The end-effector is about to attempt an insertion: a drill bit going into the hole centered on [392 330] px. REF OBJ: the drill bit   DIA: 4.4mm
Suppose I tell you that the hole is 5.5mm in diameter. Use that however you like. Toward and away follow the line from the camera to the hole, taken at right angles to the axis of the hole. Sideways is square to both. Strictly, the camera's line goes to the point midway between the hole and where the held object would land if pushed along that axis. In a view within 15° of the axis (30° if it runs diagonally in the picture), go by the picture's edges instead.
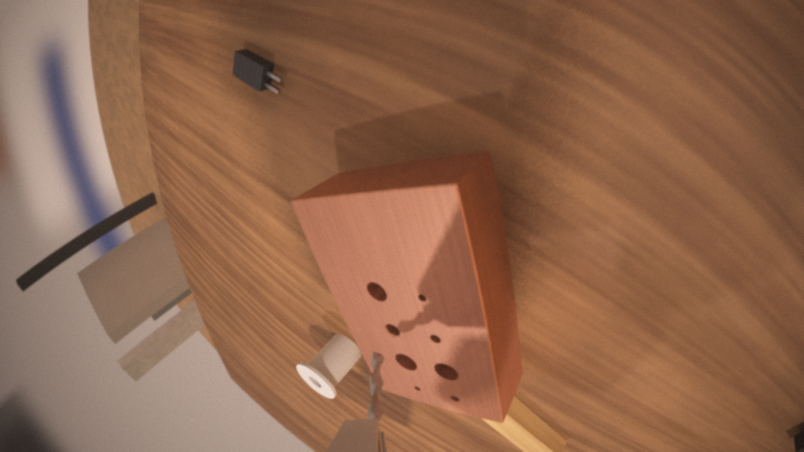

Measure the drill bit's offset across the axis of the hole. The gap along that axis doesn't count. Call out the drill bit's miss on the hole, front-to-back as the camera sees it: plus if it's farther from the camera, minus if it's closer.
+6.5 mm

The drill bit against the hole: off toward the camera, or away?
away

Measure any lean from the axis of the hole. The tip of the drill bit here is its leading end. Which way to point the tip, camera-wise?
Toward the camera.

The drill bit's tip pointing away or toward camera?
away

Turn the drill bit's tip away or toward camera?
toward

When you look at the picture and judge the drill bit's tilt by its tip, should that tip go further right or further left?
The tip should go further right.
